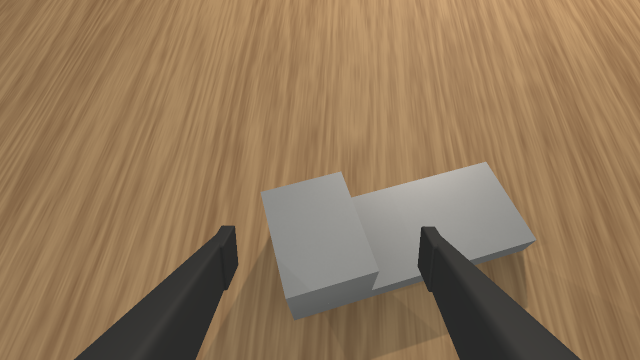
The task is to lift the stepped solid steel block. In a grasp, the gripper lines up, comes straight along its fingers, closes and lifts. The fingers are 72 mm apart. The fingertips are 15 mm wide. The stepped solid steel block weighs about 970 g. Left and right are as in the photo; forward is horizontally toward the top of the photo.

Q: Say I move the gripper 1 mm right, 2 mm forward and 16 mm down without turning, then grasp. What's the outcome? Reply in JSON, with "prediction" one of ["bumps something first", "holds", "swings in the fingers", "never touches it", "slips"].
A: {"prediction": "swings in the fingers"}
